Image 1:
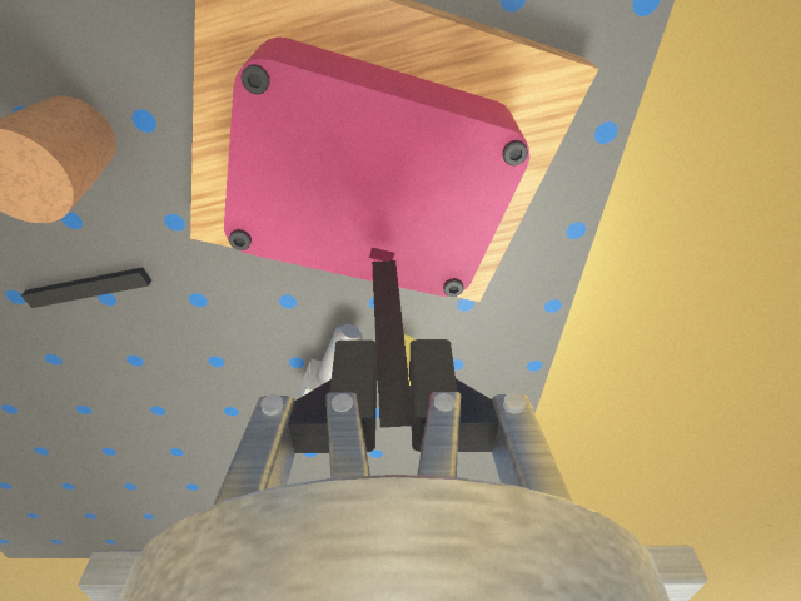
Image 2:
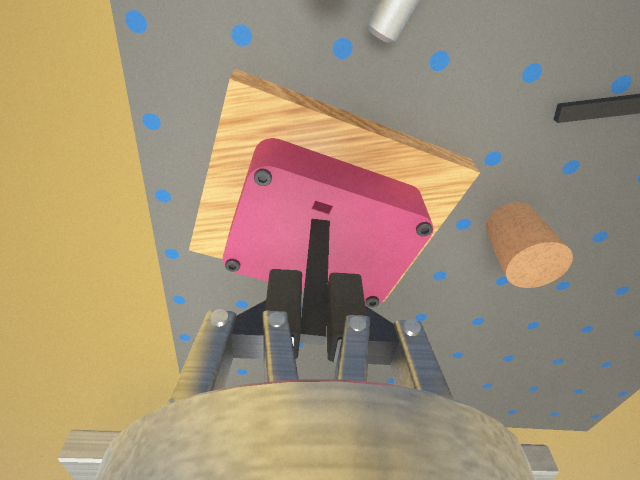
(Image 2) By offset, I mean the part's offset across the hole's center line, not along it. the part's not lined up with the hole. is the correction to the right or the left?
to the right
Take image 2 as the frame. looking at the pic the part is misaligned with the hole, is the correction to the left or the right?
to the right
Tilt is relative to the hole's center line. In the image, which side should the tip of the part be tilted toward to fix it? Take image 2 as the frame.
Left
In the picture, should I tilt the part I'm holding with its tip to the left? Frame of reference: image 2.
Yes
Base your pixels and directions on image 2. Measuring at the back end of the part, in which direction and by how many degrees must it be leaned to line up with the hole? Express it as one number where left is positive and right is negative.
-3°
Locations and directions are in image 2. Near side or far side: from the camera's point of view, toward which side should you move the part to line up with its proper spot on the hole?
Near side
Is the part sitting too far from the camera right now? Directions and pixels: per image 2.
Yes
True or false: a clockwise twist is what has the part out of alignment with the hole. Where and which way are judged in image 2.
False
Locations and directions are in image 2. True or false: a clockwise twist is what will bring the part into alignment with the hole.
True
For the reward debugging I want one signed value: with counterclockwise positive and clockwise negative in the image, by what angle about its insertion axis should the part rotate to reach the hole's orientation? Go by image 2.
-16°
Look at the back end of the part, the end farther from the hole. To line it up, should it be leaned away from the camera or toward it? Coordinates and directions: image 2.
Away
